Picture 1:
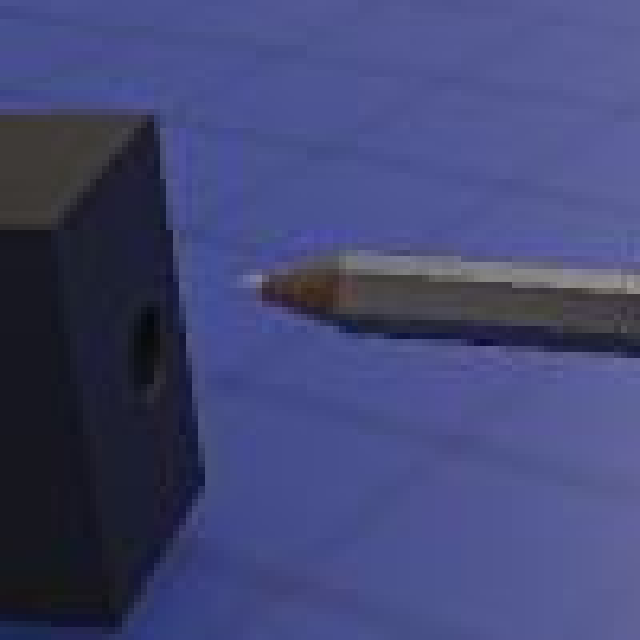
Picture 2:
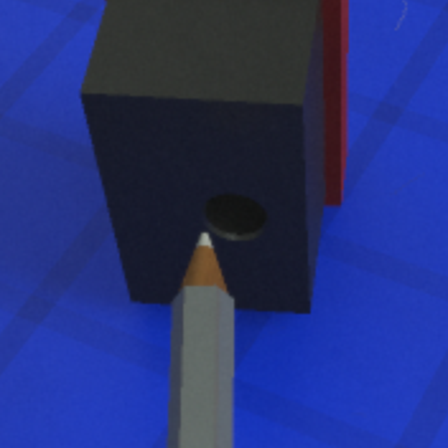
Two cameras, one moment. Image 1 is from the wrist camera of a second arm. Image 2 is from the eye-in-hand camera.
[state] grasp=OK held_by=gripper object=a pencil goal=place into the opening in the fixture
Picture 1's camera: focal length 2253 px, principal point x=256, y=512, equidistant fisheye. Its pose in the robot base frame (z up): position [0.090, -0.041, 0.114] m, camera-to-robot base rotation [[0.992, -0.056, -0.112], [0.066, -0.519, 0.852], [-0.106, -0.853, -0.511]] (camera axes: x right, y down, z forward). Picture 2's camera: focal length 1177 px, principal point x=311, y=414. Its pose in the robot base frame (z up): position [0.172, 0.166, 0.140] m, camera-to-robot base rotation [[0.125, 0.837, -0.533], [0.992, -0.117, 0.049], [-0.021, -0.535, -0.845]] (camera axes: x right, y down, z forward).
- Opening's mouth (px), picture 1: x=149, y=352
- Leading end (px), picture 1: x=236, y=285
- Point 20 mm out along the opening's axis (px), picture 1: x=334, y=359
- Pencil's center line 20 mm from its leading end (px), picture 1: x=435, y=300
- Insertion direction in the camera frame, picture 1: [-0.95, -0.06, 0.30]
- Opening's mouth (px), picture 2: x=234, y=217
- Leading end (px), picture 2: x=204, y=234
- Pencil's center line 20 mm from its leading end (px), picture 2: x=201, y=362
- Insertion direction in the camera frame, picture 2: [0.10, -0.84, 0.53]
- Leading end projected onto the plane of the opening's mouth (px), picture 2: x=216, y=173
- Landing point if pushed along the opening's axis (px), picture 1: x=132, y=282
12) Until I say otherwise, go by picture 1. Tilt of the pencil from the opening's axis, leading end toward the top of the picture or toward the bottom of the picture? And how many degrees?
2.1 deg up
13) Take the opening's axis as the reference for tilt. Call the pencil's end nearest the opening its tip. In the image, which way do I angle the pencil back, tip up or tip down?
Tip down
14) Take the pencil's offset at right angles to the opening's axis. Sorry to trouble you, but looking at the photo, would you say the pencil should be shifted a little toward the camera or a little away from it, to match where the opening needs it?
away
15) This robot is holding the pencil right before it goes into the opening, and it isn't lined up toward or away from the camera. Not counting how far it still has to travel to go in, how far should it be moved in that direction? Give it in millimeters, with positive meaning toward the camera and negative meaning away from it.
-5.9 mm
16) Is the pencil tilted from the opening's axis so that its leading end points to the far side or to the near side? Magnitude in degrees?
8.8 deg to the near side
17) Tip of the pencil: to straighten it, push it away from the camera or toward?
Away
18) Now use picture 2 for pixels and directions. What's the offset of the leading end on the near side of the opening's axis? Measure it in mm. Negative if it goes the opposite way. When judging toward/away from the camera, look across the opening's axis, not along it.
8.4
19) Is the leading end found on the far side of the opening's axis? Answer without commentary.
No
